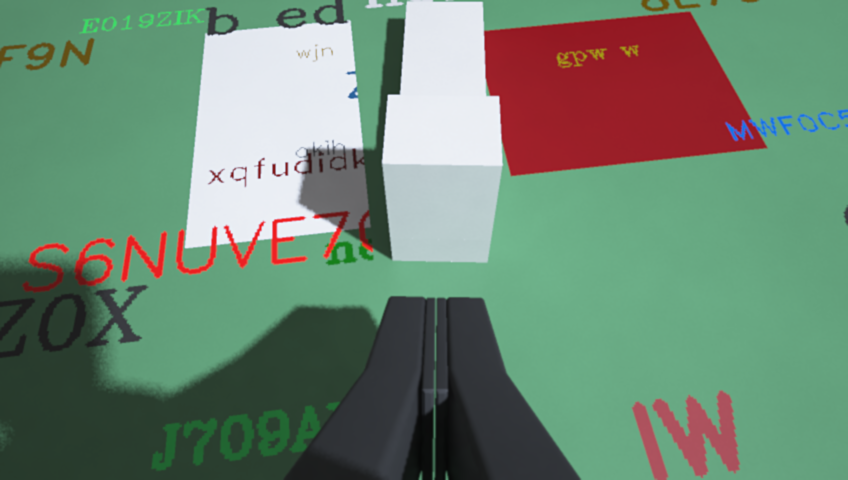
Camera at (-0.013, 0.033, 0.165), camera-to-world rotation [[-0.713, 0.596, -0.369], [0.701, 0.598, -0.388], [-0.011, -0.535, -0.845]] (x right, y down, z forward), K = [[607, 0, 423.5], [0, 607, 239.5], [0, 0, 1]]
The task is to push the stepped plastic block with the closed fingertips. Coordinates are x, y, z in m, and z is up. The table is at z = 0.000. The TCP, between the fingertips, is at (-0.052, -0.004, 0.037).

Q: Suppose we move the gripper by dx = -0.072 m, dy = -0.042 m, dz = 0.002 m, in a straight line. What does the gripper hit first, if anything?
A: The stepped plastic block

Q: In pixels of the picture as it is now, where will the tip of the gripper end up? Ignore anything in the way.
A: (505, 81)

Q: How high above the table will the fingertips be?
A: 0.039 m

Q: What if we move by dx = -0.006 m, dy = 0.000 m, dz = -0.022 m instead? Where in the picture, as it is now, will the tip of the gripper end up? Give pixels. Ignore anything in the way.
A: (450, 360)
